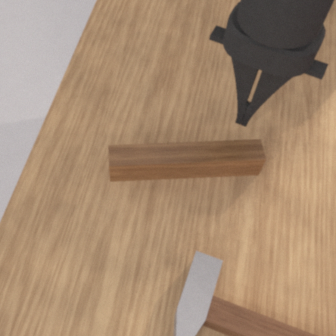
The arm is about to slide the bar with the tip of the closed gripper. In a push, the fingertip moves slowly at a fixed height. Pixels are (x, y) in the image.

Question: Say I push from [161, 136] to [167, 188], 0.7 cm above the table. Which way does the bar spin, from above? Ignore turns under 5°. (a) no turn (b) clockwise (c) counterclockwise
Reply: c

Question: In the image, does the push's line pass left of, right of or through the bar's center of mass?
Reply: Left of it

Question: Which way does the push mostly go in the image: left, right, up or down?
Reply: down
